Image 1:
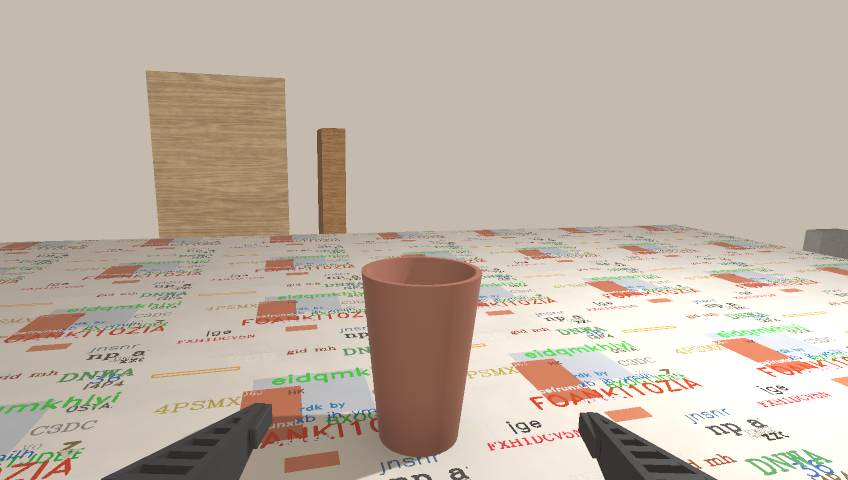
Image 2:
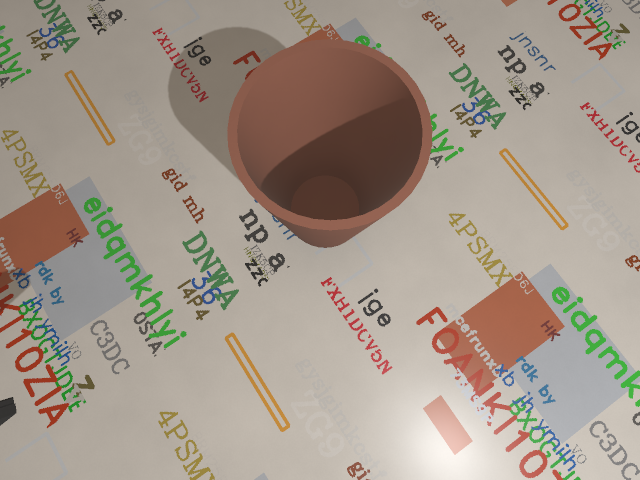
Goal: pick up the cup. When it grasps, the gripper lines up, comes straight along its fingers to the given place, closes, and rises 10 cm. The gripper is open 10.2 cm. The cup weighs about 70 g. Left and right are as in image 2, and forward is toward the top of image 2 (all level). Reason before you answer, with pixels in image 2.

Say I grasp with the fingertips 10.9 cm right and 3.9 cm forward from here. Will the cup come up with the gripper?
Open fingertips: (243, 53) and (316, 287)
Their height above the table: 9.3 cm
Way in: clear.
The fingers overlap it by 1.4 cm from their tips.
They meet a corner or a slope.
That's too steep for friction to hold.
Answer: No.
